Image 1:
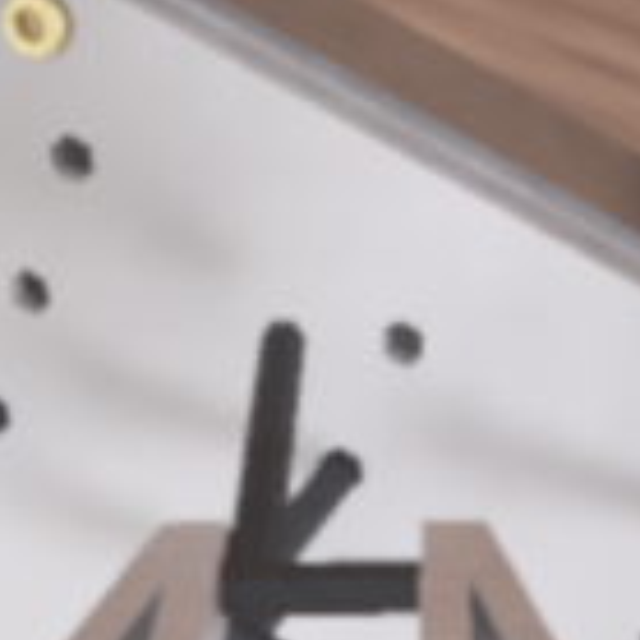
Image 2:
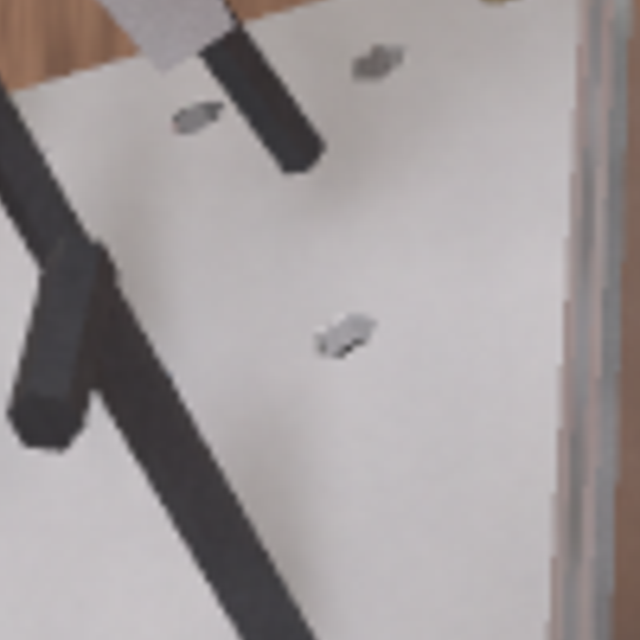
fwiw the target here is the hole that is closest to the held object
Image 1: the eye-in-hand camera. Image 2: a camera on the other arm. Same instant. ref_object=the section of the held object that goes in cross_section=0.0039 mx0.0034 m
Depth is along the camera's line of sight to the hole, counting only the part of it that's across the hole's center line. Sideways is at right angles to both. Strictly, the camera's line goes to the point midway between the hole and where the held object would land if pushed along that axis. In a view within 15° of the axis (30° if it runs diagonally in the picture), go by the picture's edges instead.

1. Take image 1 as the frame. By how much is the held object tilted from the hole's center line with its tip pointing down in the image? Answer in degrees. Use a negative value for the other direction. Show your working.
Tip at [283, 335]
30 mm back along its center line: [254, 556]
If it were straight, that would be at [120, 494]
The difference has a component of 56.3 px down in the image
At about 12.51 px/mm, that's 56.3 / 12.51 = 4.5 mm
Its back end leans asin(4.5 / 30) = 9° that way, so its tip points up in the image
=> -9
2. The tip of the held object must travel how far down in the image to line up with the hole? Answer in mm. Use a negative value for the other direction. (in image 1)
3.6
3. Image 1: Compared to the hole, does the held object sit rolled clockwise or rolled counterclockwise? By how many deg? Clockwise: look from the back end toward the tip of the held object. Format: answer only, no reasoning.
counterclockwise, 24°
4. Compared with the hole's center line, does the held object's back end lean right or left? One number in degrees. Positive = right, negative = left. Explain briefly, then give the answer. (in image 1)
Tip at [283, 335]
30 mm back along its center line: [254, 556]
If it were straight, that would be at [120, 494]
The difference has a component of 119.7 px right
At about 13.19 px/mm, that's 119.7 / 13.19 = 9.1 mm
Its back end leans asin(9.1 / 30) = 18° that way, so its tip points left
=> 18
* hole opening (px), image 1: [401, 343]
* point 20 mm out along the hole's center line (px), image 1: [320, 438]
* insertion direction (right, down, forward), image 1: [0.29, -0.46, 0.84]
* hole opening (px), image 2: [343, 334]
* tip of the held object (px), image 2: [301, 153]
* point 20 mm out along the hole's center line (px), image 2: [216, 81]
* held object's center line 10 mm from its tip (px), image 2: [235, 60]
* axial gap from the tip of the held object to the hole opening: 9.1 mm
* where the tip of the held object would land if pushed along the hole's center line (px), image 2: [354, 263]
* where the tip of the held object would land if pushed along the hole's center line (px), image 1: [322, 297]
